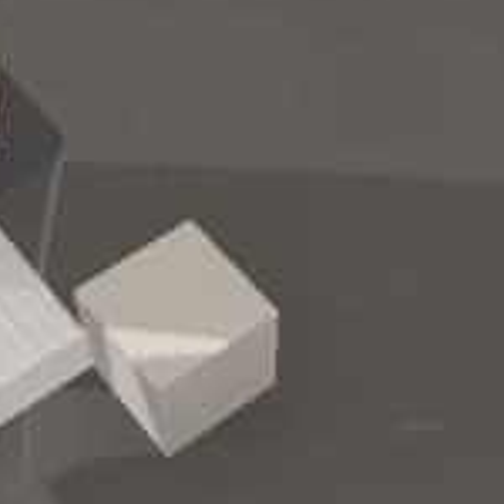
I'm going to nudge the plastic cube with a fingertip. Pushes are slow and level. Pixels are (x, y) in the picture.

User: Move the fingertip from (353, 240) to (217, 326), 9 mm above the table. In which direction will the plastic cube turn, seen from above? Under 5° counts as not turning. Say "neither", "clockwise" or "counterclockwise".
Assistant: neither
